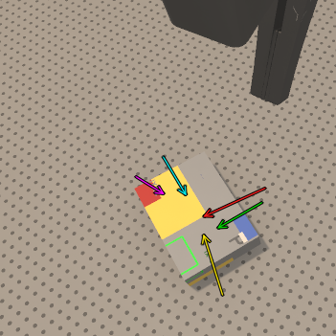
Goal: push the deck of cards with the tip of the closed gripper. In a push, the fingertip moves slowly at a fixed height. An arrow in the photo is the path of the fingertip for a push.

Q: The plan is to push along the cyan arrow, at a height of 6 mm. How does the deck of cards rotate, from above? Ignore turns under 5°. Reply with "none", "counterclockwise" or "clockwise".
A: none

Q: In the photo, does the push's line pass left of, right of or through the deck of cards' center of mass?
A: Through it

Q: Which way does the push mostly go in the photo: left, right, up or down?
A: down

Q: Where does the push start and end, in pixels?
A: From (163, 156) to (185, 194)
